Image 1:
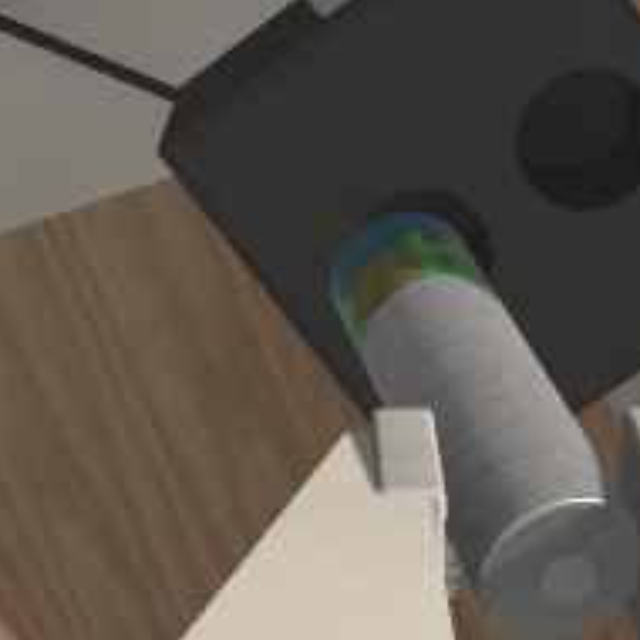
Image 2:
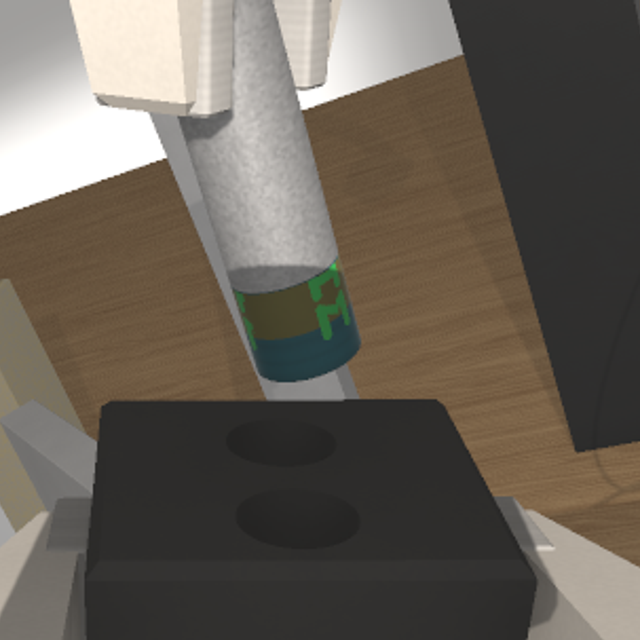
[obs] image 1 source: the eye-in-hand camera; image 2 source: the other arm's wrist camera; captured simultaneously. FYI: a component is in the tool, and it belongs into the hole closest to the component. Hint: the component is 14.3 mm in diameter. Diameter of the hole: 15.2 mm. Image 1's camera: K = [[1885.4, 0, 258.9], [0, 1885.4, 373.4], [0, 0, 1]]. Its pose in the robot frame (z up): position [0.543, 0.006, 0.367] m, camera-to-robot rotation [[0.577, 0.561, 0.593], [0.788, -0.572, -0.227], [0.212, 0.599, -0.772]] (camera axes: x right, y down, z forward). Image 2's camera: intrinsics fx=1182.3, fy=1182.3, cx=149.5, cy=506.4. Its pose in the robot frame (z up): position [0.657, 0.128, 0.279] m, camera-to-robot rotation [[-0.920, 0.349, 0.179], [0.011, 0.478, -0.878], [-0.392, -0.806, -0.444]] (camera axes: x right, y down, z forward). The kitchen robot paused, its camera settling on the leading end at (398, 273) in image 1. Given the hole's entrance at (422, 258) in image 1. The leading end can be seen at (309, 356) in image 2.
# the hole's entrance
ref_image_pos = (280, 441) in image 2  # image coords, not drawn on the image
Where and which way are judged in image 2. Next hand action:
Tilt the component's rear end 18° to the right and 6° away from the viewer, pivoting on its leading end. Move the component 3.1 mm to the left and 1.8 mm toward the viewer. Then slide it straight in.
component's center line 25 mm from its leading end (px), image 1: (471, 405)
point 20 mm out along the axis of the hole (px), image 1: (432, 314)
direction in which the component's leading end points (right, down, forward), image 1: [-0.20, -0.52, 0.83]
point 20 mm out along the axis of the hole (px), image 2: (288, 302)
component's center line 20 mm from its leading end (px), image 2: (269, 217)
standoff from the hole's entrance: 11.9 mm
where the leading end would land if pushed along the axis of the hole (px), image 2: (304, 437)
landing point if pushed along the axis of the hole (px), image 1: (393, 241)
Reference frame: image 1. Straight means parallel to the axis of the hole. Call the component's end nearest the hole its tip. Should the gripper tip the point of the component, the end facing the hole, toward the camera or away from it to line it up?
Away from it
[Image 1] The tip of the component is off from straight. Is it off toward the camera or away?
toward
